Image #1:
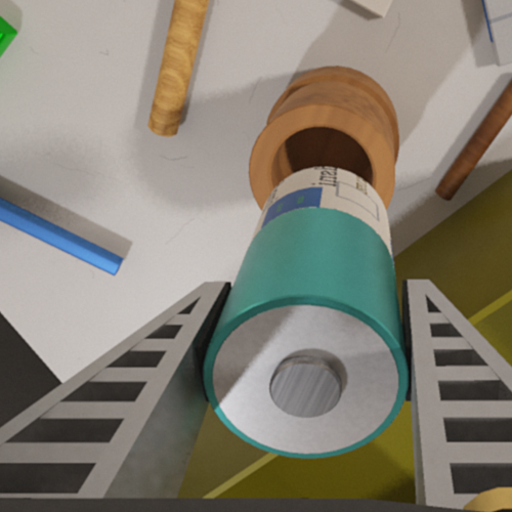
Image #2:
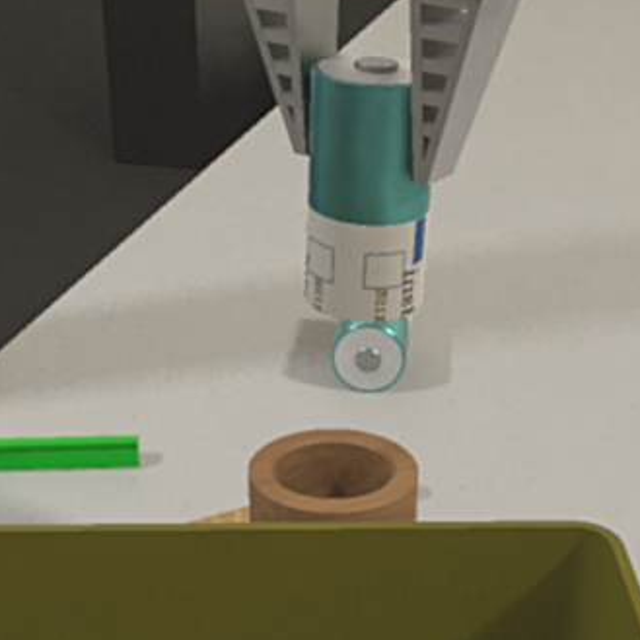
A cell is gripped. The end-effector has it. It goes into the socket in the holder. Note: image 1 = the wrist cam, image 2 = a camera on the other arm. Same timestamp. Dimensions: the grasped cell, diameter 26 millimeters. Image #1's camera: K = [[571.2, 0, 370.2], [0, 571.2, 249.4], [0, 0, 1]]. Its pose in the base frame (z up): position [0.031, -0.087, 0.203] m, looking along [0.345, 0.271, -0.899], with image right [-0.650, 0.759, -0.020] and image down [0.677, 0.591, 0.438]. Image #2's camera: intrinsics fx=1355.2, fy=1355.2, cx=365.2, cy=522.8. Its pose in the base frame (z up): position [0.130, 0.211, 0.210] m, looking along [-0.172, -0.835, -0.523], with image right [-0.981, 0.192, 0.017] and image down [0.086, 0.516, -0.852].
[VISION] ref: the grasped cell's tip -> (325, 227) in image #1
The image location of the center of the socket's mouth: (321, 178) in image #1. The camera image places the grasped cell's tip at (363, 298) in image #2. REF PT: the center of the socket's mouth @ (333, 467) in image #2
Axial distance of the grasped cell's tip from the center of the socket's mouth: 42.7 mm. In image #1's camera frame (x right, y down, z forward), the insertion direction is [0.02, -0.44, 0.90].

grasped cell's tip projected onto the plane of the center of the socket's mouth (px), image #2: (360, 467)
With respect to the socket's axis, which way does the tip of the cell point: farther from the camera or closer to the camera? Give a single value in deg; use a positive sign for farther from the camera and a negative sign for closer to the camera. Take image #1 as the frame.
1
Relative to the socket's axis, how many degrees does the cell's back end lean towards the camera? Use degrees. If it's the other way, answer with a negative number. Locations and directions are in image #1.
1
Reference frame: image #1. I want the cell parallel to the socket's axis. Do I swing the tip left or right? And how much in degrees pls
right, 2 degrees
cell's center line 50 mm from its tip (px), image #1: (306, 384)
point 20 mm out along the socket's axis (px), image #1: (313, 204)
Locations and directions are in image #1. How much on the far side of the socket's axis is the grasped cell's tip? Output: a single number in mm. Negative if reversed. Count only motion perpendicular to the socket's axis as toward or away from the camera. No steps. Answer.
-5.2
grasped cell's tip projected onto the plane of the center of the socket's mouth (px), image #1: (339, 164)
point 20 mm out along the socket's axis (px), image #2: (333, 391)
